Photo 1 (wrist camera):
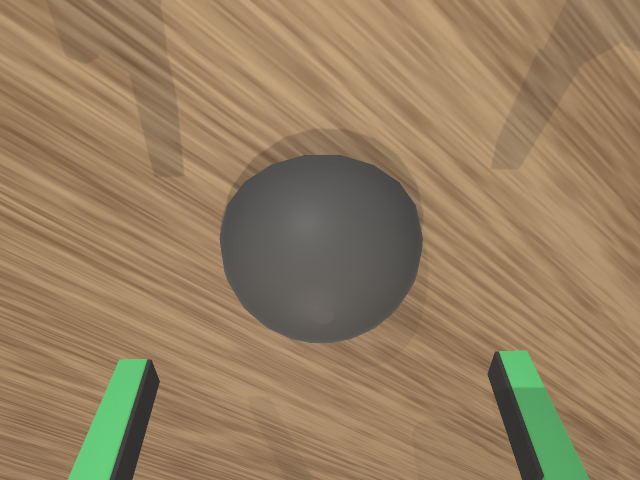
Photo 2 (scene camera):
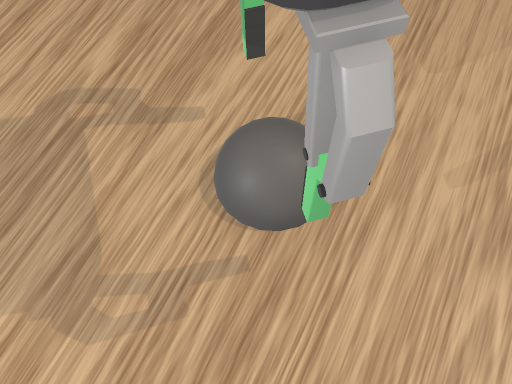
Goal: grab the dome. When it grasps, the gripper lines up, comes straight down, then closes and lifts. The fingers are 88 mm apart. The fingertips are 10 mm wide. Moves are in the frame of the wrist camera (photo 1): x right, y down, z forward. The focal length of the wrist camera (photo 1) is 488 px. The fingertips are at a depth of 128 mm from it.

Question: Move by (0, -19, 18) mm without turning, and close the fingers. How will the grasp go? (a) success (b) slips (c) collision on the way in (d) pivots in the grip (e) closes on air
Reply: b

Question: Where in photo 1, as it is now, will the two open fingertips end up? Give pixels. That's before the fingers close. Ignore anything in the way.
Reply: (176, 291) and (470, 284)

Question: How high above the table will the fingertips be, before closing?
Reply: 22 mm
